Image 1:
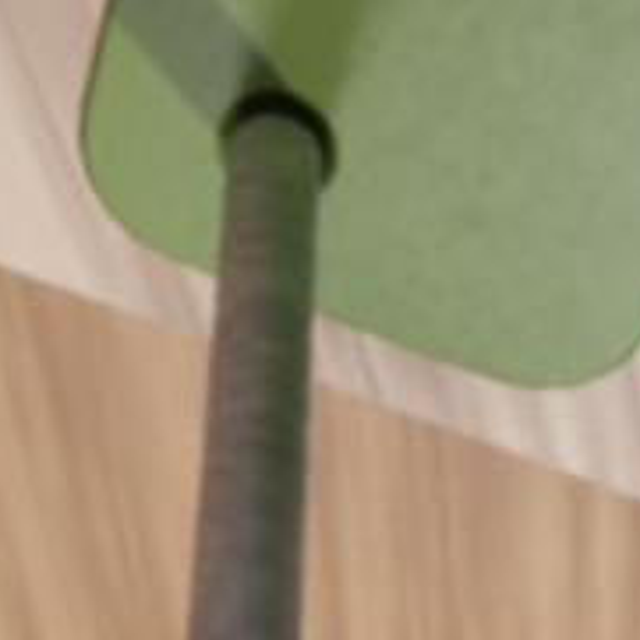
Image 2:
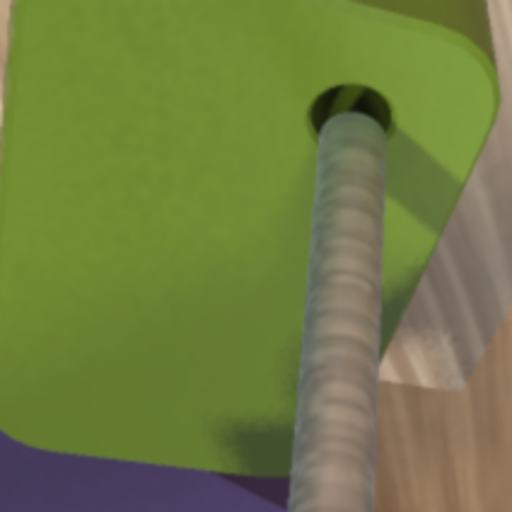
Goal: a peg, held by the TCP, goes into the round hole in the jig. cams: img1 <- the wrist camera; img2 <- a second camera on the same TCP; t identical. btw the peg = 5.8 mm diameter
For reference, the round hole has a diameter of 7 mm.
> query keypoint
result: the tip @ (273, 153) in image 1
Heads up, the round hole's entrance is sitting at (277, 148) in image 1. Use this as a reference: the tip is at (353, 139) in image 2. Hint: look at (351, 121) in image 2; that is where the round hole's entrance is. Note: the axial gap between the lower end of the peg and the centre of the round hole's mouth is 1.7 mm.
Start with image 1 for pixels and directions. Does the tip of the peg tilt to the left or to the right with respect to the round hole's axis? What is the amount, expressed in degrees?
7° left
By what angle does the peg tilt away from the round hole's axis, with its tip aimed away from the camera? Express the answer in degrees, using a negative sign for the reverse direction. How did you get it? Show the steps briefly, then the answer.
If it were straight, the peg would be seen about 28° from end-on
It's seen about 35° from end-on
Its back end leans 35 - 28 = 7° further from the camera, so its tip points nearer to the camera
So: -7
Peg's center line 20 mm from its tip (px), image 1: (260, 367)
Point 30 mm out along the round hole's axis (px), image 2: (375, 404)
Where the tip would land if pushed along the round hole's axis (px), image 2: (352, 125)
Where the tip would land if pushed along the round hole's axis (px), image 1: (277, 140)
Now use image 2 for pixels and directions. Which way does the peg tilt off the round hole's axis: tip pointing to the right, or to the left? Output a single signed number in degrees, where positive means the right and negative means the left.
5
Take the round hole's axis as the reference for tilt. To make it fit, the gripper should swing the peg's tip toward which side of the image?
Left
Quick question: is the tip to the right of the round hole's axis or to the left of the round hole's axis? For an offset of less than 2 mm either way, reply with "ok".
ok
